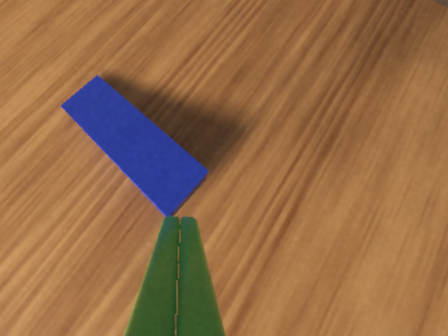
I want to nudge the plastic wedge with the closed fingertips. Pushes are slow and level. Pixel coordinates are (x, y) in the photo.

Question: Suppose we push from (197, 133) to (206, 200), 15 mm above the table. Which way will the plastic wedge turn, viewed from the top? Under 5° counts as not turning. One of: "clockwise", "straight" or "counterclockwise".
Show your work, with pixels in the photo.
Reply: In the photo, it goes mostly down.
The center of mass is at (143, 153).
The push's line passes right of the center of mass.
Pushing down, right of the center of mass, turns it clockwise.
Answer: clockwise
